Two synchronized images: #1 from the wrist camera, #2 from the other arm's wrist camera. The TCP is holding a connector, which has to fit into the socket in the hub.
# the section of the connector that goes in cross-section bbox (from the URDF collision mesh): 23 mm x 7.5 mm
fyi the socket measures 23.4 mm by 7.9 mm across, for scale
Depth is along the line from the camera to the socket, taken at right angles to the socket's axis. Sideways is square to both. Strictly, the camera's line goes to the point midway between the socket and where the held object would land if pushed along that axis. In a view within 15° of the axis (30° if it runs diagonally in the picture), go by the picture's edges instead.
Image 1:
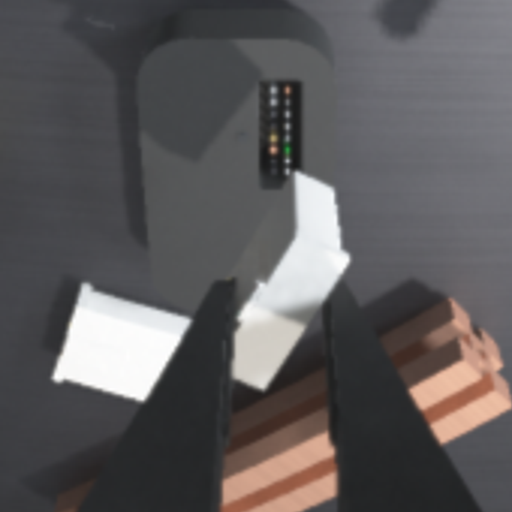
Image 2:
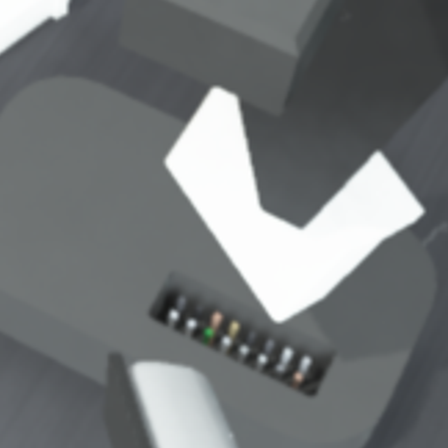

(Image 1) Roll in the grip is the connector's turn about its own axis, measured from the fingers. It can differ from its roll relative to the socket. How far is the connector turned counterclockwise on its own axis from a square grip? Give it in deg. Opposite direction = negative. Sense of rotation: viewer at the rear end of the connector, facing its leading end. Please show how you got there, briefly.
Across its leading end, its midline runs from (258, 226) to (300, 245)
Square in the fingers, that would run from (256, 236) to (302, 236)
So it's rolled about 28° clockwise
So: -28
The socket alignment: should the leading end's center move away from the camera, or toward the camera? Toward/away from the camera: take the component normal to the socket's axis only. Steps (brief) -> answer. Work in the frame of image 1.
Image 1: leading end at (279, 236), socket at (280, 136)
Image 2: leading end at (243, 226), socket at (241, 332)
Let g be the gap along the axis, d the offset away from image 1's camera, and s the offset to the right in image 1
s ≈ -0.2 mm
In image 1 it looks 16.2 mm out along the axis: 0.53 g + 0.85 d = 16.2
In image 2 it looks -3.7 mm across the axis (right is positive): -0.99 d - 0.13 s = -3.7
Solving: g = 24.5 mm, d = 3.8 mm
So: Toward
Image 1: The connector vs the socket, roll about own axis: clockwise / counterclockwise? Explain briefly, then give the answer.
Across its leading end, its midline runs from (258, 226) to (300, 245)
Matched to the socket, that would run from (256, 236) to (302, 236)
So it's rolled about 28° clockwise
So: Clockwise
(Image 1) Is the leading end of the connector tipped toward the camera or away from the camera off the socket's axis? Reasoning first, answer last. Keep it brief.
If it were straight, the connector would be seen about 38° from end-on
It's seen about 27° from end-on
Its rear end leans 38 - 27 = 11° toward the camera, so its leading end points away from the camera
So: Away
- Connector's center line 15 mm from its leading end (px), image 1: (279, 281)
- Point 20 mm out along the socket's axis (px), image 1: (280, 201)
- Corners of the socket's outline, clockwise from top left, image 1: (257, 80), (303, 80), (301, 189), (259, 189)
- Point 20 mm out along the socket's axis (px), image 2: (266, 260)
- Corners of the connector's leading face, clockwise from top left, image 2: (163, 160), (213, 134), (326, 294), (276, 323)
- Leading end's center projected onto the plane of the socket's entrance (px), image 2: (215, 318)
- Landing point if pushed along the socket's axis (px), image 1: (279, 154)
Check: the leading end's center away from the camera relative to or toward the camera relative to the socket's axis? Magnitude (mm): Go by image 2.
Away, 0.7 mm
